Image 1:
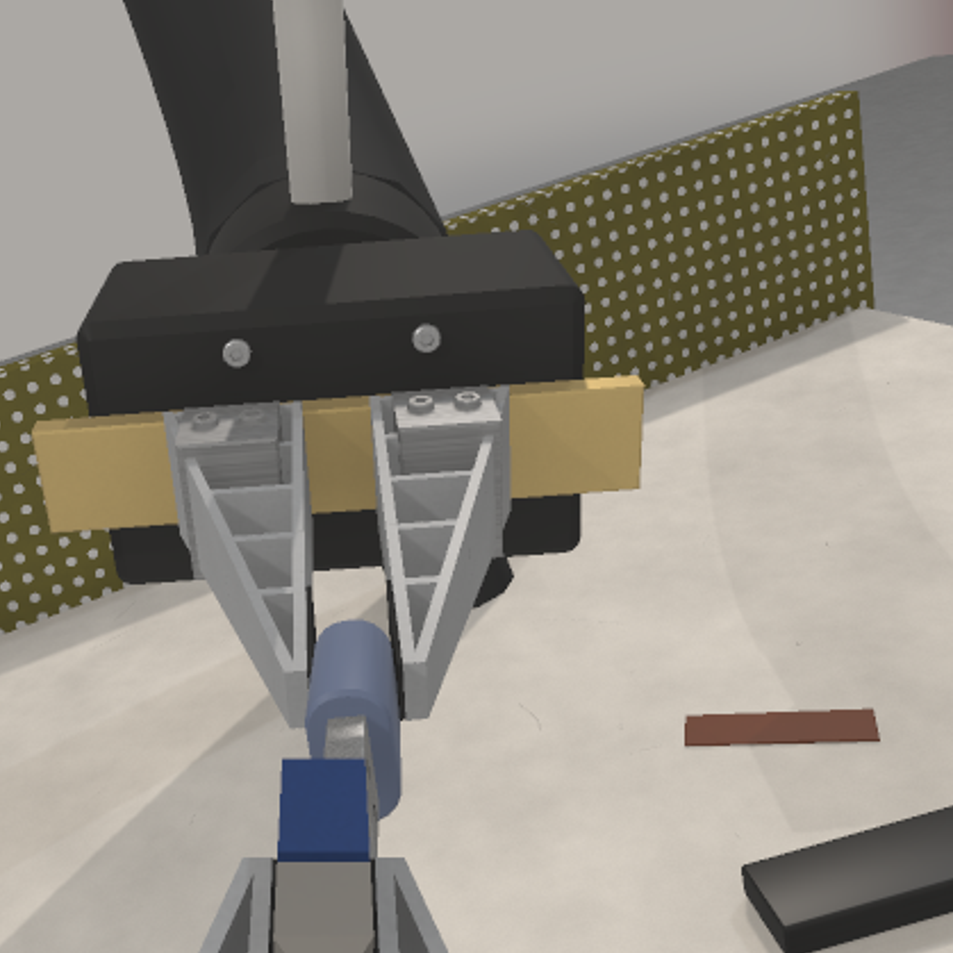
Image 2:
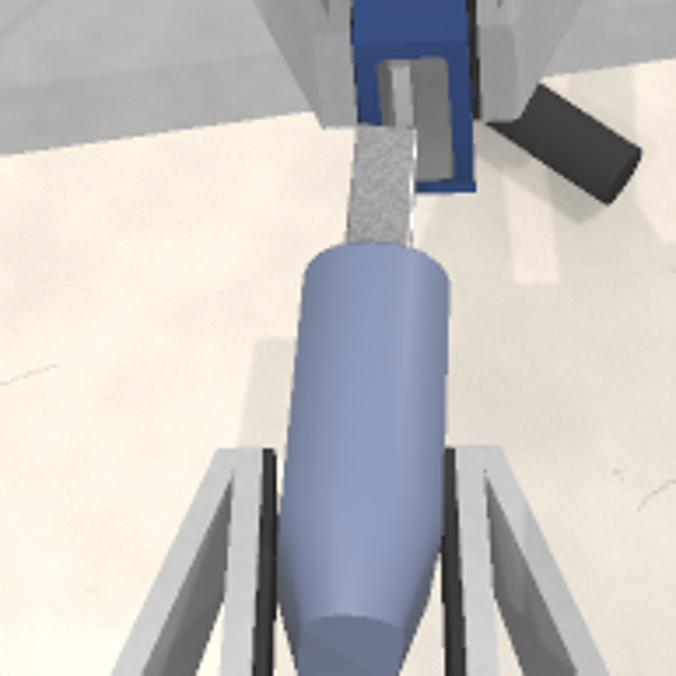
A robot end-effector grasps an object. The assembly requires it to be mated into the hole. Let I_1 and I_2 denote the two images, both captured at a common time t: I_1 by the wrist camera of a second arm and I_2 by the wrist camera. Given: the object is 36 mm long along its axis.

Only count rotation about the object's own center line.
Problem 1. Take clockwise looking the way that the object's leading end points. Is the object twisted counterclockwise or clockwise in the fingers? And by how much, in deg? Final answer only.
4° clockwise
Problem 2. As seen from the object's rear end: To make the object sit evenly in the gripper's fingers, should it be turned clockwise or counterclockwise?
counterclockwise
